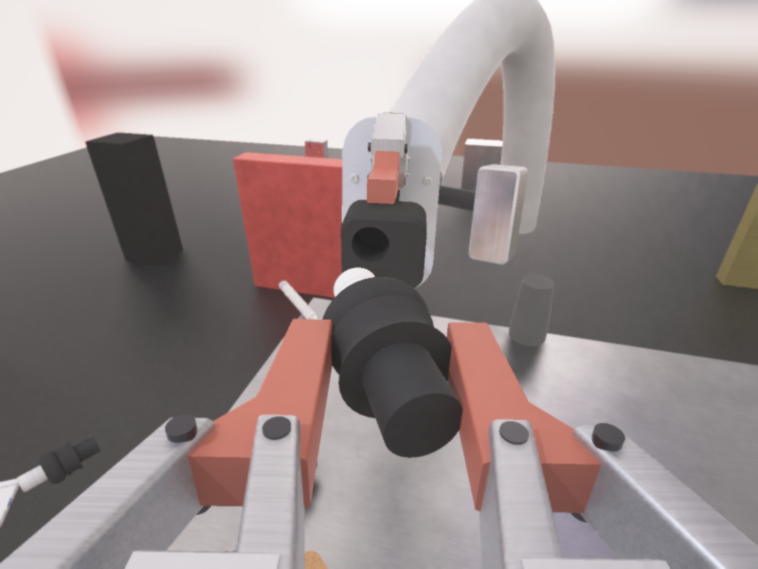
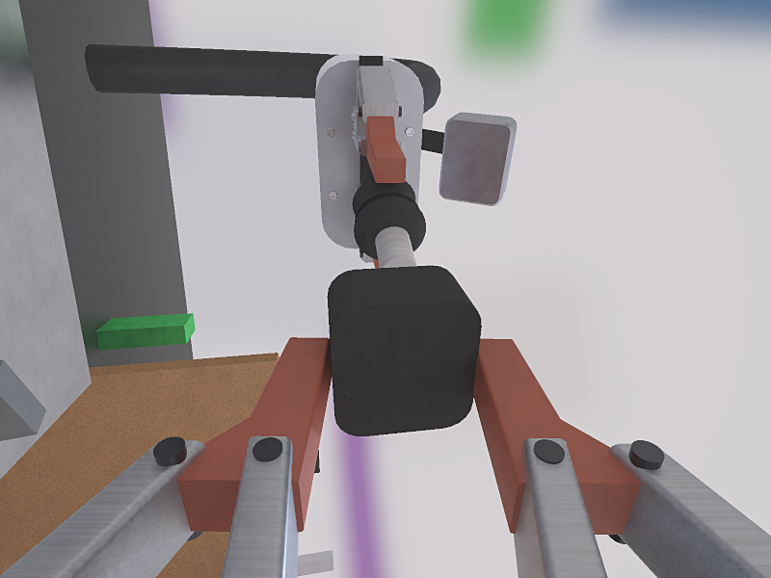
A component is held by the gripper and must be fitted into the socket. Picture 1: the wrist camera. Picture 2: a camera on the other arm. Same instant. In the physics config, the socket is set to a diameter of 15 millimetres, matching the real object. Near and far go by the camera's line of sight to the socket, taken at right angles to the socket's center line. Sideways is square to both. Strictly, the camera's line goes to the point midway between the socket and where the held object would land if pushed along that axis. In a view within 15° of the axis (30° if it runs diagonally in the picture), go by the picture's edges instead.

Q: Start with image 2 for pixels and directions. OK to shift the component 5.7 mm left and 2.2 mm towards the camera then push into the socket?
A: Not yet. Swing the component's back end 7° left and 19° away from the camera, pivoting on its tip. Then make that move, and slide it straight in.
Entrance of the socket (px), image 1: x=370, y=244
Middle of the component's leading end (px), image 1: x=355, y=286
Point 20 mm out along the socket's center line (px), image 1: x=364, y=267
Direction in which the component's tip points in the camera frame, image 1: [-0.28, -0.46, 0.84]
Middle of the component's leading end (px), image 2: x=399, y=271
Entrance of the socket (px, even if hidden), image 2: x=406, y=341
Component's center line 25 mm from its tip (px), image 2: x=389, y=226
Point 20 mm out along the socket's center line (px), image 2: x=394, y=305
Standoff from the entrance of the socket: 45.9 mm
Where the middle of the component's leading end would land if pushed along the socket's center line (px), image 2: x=429, y=339
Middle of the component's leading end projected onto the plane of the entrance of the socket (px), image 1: x=370, y=230

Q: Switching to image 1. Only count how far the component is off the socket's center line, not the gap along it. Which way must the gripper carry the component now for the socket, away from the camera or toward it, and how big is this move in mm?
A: Away from the camera, 6.0 mm.
